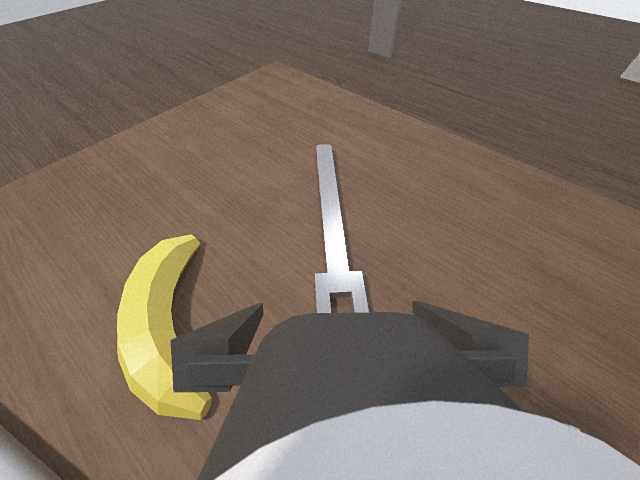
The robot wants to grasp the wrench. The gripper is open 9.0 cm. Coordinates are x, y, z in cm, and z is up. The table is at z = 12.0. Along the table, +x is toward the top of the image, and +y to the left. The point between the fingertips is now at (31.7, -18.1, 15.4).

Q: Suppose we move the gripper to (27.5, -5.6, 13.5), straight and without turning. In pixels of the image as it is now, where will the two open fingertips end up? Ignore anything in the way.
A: (40, 391) and (198, 388)

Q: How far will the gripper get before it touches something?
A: About 5.6 cm
